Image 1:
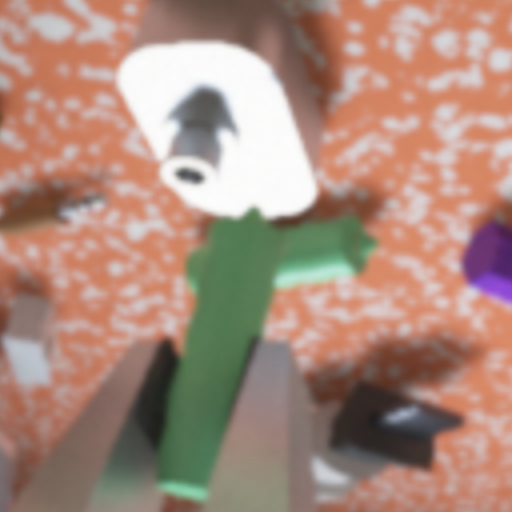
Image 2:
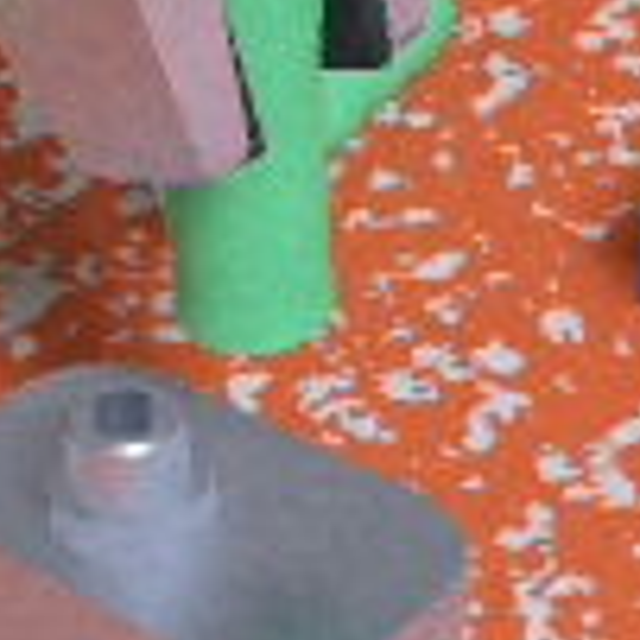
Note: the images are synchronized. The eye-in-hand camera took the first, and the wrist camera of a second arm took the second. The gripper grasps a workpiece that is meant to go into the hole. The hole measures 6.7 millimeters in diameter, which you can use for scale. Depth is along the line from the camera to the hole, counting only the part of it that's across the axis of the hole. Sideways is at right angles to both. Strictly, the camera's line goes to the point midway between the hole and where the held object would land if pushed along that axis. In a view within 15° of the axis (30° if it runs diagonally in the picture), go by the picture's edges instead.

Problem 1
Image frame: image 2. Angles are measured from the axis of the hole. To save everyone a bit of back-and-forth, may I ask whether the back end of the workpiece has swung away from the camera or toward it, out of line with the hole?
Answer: Toward
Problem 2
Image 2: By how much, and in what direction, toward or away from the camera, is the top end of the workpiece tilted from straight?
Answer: 7° toward the camera
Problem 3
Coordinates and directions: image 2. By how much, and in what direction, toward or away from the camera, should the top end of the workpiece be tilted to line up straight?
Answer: 7° away from the camera
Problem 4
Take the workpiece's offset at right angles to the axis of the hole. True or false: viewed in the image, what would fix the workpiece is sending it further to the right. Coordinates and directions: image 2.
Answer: False
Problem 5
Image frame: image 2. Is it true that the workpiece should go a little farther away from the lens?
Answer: No
